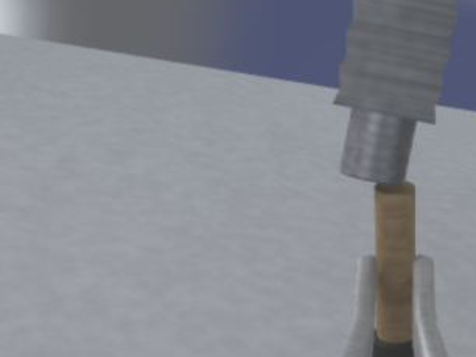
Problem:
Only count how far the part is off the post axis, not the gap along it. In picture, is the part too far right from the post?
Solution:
No
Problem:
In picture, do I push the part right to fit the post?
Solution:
Yes
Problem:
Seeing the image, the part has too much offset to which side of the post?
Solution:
The left
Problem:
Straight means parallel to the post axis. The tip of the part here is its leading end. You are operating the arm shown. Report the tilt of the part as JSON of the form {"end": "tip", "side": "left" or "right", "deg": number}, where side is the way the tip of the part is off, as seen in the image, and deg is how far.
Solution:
{"end": "tip", "side": "left", "deg": 12}
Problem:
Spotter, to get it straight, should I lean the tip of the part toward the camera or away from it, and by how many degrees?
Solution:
Away from the camera, 14°
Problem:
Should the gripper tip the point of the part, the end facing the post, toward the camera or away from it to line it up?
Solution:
Away from it
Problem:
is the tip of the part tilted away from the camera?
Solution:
no
